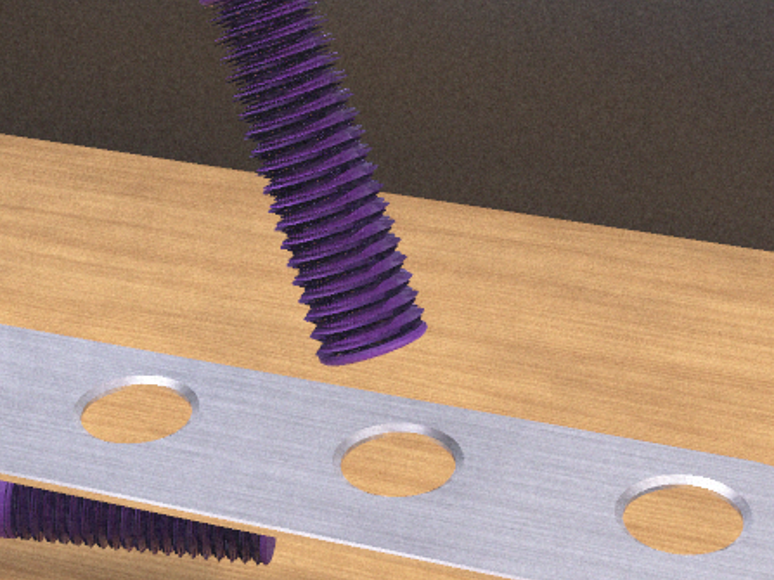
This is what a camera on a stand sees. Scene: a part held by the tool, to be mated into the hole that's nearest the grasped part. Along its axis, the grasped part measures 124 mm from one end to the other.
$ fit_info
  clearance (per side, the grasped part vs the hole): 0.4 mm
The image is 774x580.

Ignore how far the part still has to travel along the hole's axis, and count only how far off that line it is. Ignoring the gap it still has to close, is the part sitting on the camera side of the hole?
Yes
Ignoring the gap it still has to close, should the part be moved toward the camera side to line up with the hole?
No
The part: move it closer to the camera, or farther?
Farther
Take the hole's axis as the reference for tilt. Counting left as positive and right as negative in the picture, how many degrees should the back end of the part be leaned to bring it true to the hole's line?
-16°
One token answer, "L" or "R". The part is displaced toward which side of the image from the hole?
L
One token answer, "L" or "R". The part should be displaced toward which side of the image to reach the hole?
R
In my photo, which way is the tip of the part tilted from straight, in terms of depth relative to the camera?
Toward the camera
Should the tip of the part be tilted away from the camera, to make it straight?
Yes
